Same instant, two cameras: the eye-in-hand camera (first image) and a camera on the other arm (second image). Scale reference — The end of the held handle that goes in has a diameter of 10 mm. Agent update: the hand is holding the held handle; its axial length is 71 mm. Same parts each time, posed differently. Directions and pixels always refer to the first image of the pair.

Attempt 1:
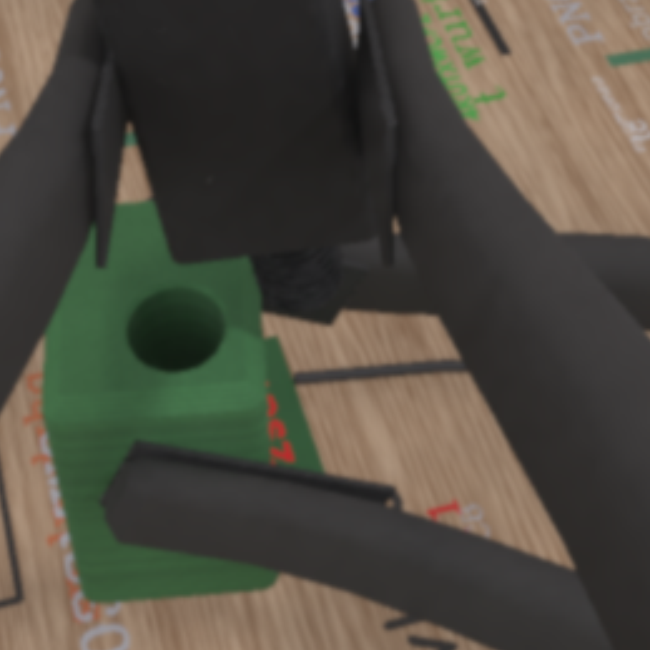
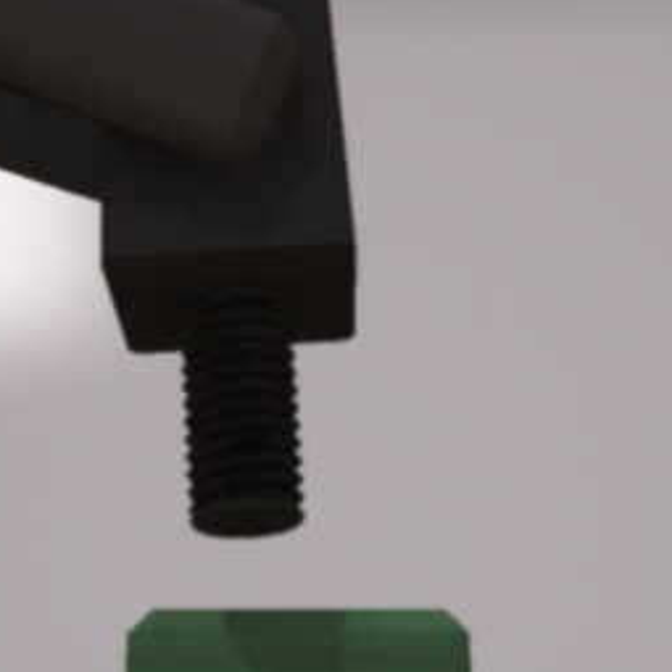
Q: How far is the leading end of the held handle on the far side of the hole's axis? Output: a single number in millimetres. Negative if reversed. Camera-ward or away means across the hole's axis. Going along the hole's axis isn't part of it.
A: 0.4
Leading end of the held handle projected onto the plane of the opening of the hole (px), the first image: (302, 310)

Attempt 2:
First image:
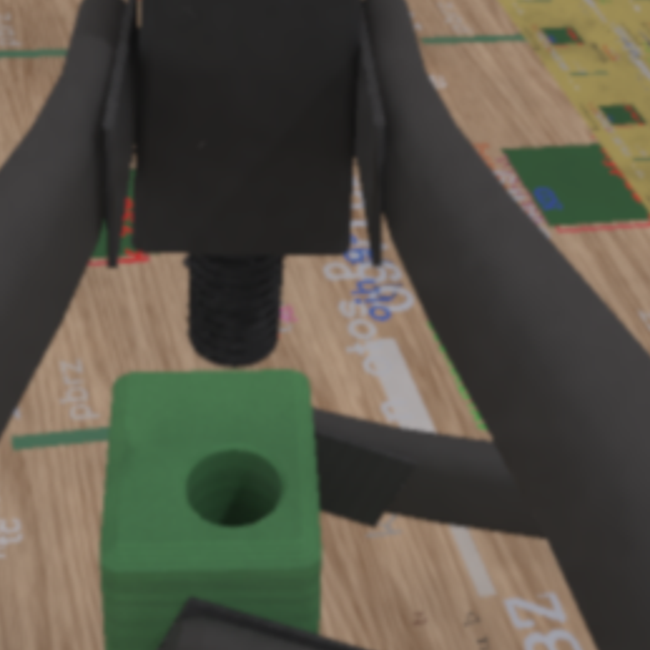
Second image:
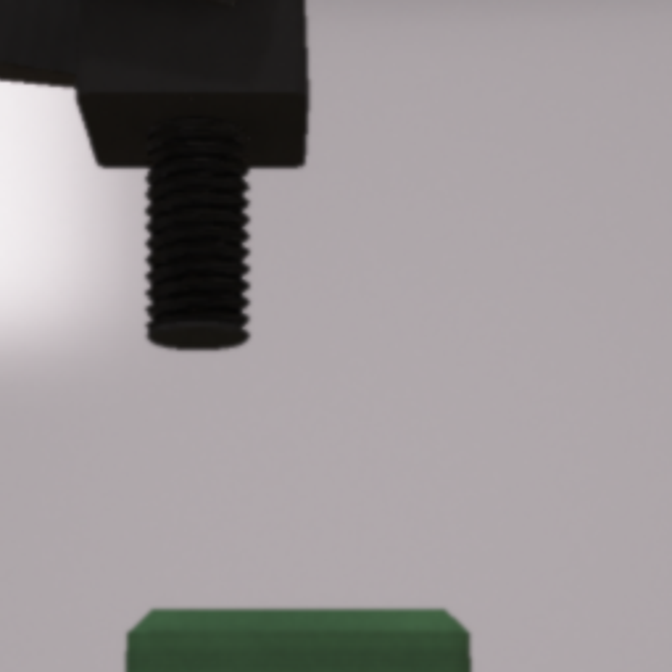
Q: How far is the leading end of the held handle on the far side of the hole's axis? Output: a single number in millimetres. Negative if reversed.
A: -4.2
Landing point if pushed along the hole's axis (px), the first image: (234, 513)

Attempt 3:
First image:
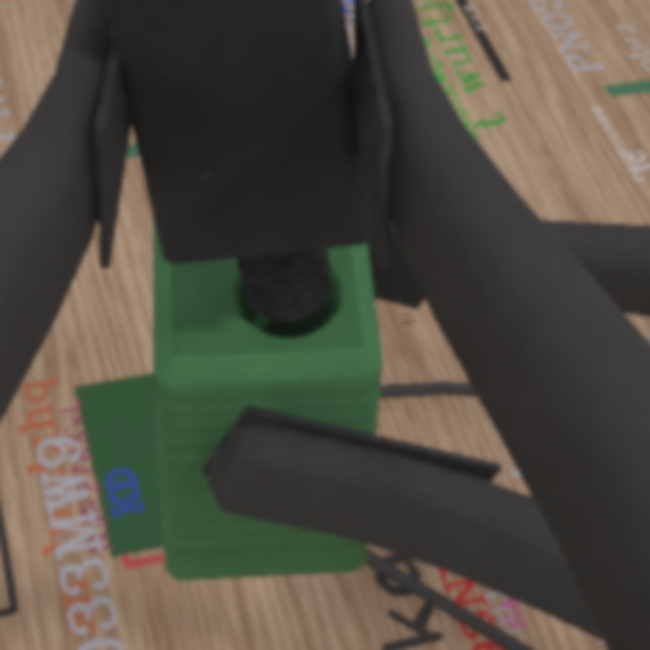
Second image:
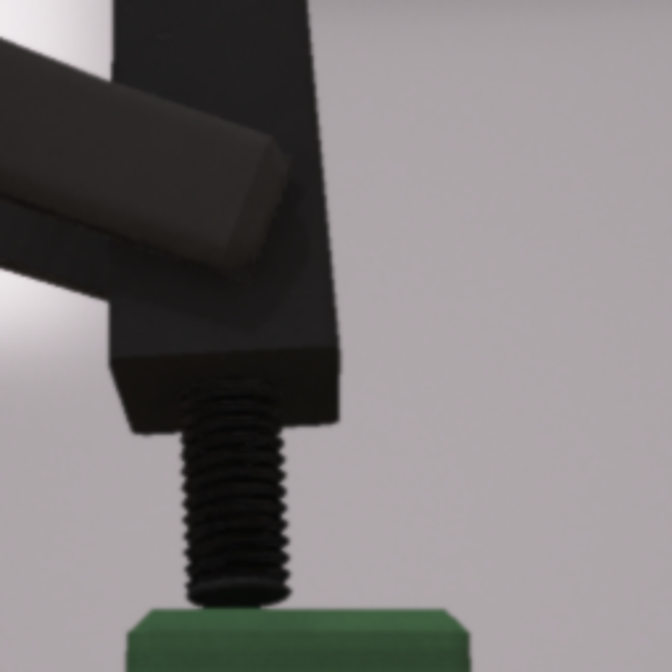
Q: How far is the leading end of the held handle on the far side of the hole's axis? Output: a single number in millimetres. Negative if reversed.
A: -0.3
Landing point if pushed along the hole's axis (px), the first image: (288, 294)

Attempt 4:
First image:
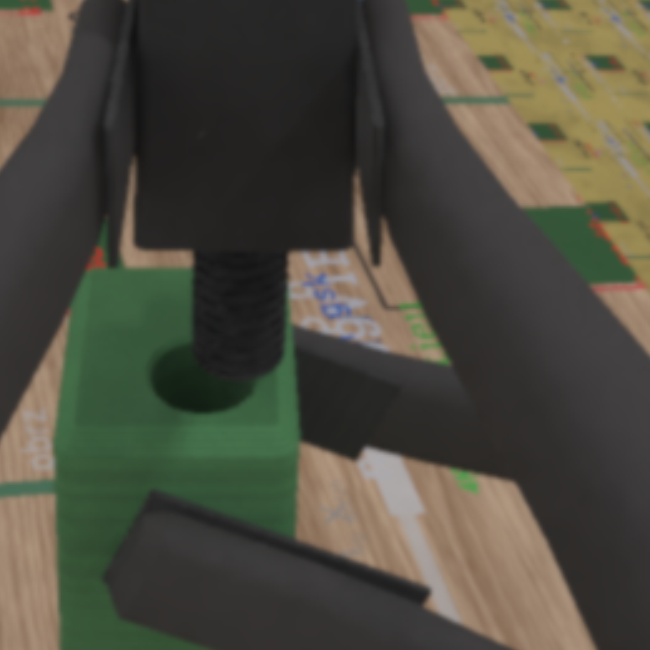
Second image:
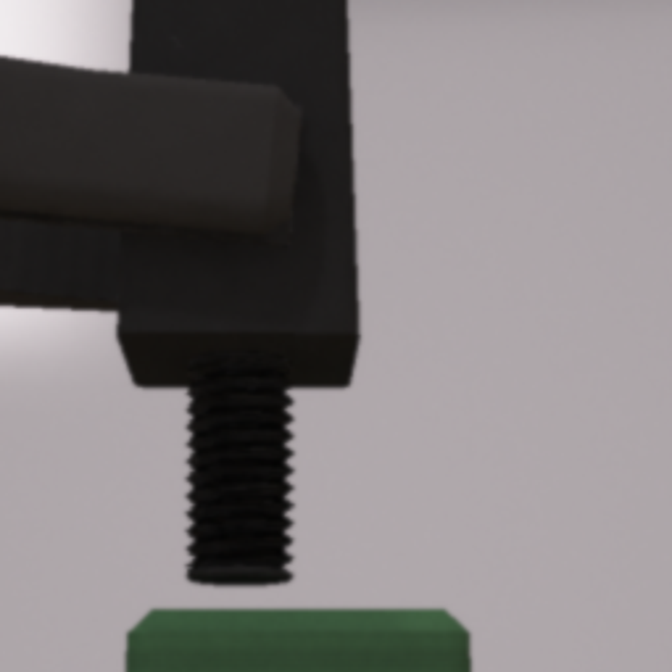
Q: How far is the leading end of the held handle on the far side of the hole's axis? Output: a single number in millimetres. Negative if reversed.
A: -0.1
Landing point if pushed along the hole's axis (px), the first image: (238, 373)

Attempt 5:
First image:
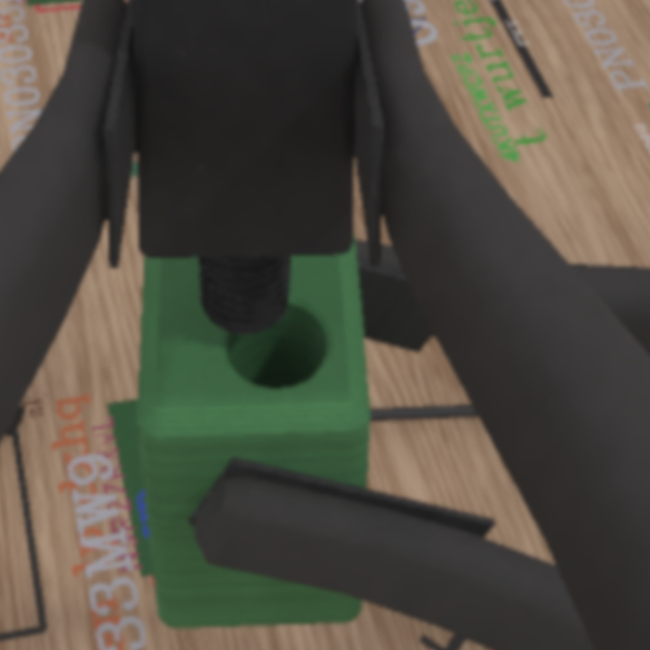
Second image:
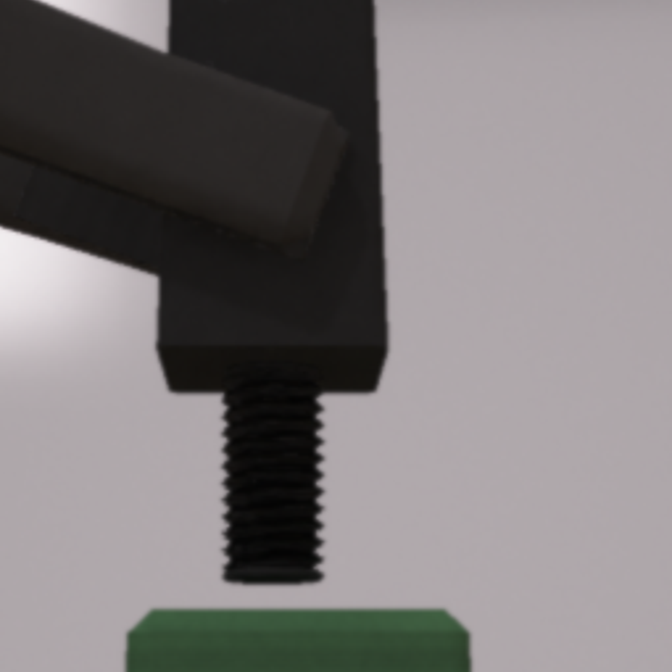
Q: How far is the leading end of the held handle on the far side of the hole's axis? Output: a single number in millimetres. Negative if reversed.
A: 2.8
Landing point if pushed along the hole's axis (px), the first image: (245, 320)

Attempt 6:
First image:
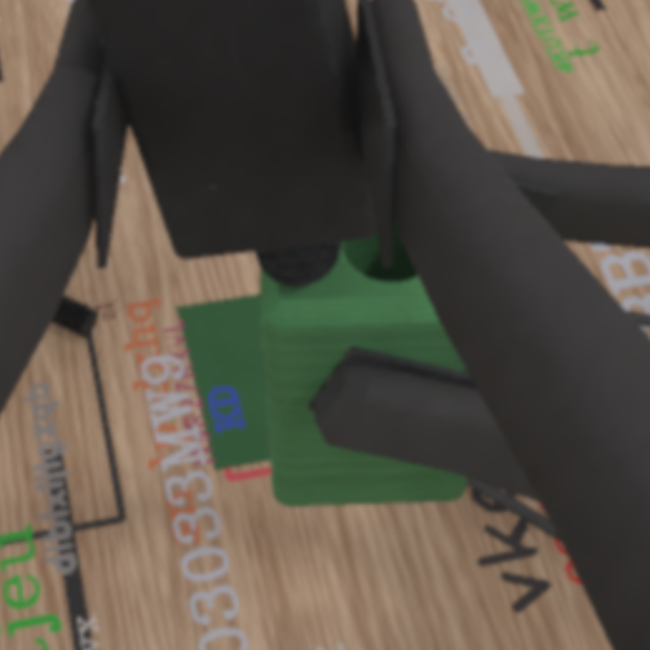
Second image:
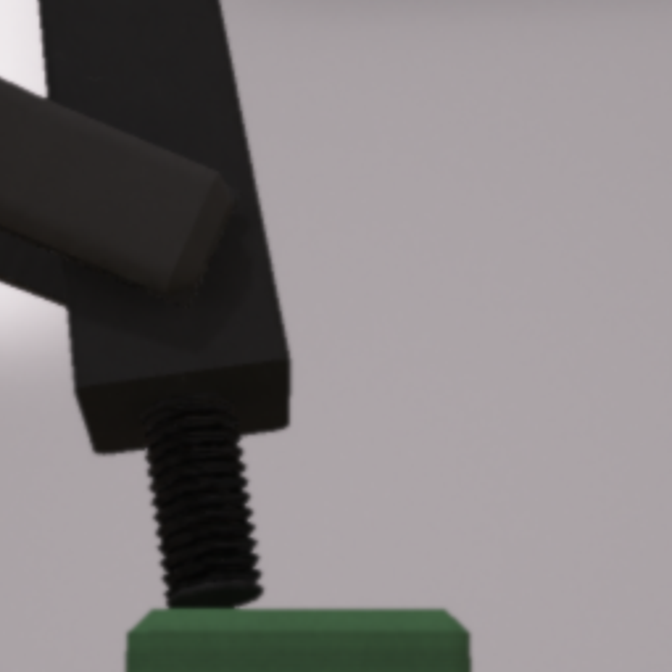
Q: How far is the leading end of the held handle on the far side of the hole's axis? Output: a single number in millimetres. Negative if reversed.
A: -3.3
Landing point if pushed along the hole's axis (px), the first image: (299, 261)
